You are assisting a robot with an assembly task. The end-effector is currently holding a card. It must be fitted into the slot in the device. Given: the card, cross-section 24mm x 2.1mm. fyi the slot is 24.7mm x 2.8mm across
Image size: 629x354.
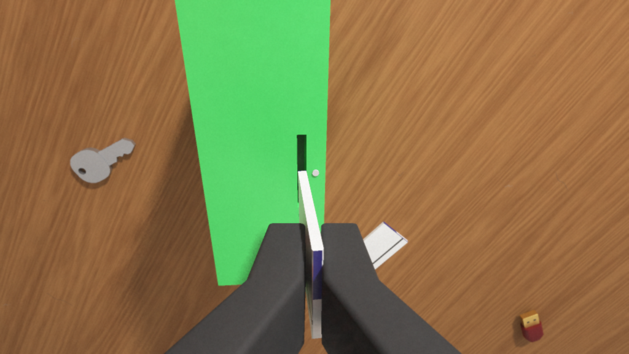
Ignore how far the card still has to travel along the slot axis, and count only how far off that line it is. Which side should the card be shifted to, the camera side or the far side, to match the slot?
The camera side, 4 mm.

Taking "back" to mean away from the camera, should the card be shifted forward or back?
forward

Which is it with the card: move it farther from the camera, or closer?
Move it closer to the camera, 4 mm.

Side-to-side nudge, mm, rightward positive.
1 mm

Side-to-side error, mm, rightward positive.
-1 mm

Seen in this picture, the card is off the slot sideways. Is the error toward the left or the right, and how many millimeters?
Toward the left, 1 mm

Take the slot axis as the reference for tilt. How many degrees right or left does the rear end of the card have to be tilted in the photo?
2° left.

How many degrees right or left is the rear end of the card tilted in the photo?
2° right.

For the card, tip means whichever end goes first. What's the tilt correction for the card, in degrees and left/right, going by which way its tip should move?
2° right
